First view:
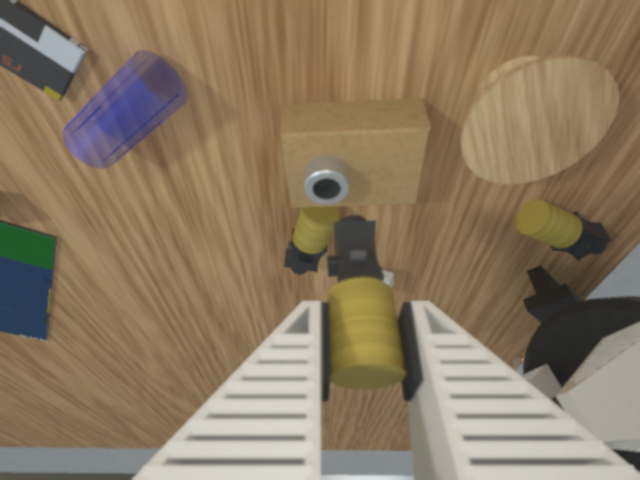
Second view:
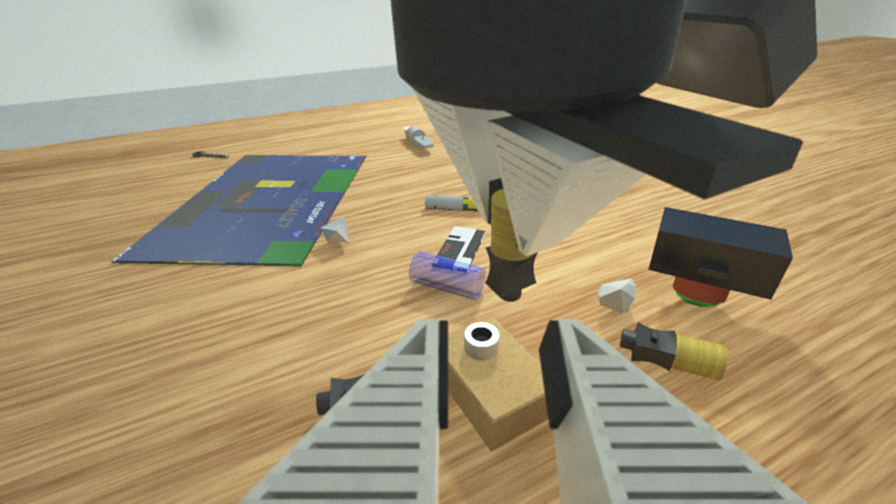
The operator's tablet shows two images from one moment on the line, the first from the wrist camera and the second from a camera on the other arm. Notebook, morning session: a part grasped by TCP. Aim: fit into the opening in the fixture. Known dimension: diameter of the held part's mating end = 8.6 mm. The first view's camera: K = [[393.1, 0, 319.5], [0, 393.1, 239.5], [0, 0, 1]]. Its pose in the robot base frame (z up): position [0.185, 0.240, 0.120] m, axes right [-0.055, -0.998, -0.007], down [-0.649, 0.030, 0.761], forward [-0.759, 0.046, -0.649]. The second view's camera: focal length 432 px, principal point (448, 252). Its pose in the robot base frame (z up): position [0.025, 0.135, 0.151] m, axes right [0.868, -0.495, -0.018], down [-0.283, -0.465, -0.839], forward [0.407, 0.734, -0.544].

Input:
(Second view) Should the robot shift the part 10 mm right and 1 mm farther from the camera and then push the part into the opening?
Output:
Not yet. That move goes the wrong way. Swing the part's tail end 3 degrees farther from the camera, pivoting on its tip. Shift the part 10 mm left and 1 mm farther from the camera. Then push it straight in.
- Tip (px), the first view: (353, 225)
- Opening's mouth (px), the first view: (326, 189)
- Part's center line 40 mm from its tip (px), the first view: (367, 373)
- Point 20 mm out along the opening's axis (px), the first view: (326, 236)
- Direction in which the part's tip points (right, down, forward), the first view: [-0.02, -0.79, 0.62]
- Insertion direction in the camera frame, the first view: [0.01, -0.76, 0.65]
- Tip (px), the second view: (510, 294)
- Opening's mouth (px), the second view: (481, 334)
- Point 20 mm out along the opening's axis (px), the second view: (483, 295)
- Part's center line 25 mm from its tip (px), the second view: (513, 239)
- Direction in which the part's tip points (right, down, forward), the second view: [0.04, 0.81, 0.58]
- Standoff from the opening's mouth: 23 mm
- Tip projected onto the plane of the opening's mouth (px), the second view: (506, 338)
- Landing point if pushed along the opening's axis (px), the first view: (349, 170)
